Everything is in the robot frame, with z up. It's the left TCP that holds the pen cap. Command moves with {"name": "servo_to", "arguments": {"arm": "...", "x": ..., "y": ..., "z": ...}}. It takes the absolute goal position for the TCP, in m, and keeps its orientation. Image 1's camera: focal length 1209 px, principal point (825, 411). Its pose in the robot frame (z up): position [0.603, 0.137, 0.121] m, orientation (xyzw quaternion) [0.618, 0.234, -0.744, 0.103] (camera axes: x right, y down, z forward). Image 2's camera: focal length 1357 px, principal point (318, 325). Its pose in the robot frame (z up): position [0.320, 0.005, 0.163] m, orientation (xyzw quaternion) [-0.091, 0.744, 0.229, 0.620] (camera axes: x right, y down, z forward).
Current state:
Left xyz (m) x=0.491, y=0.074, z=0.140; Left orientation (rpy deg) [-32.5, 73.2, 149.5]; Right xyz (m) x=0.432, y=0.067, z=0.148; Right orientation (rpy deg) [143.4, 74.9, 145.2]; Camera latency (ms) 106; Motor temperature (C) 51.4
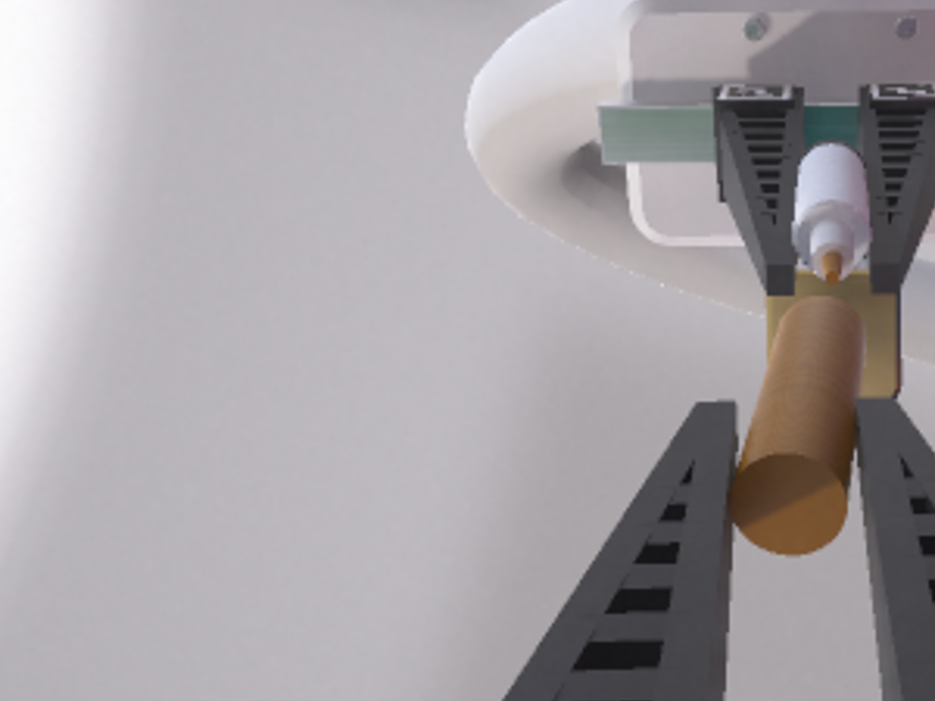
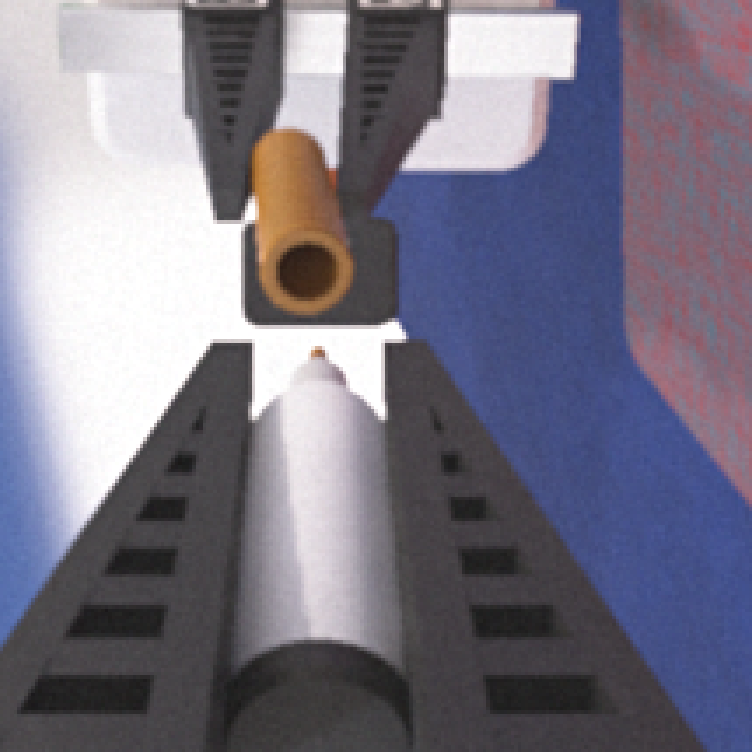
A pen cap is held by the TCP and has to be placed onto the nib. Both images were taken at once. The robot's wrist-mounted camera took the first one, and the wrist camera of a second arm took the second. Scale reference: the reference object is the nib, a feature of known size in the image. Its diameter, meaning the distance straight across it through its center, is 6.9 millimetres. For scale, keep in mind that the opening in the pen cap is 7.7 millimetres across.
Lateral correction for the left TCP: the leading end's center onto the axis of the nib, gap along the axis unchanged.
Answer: {"name": "servo_to", "arguments": {"arm": "left", "x": 0.491, "y": 0.073, "z": 0.139}}
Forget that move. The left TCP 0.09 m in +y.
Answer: {"name": "servo_to", "arguments": {"arm": "left", "x": 0.491, "y": 0.164, "z": 0.140}}
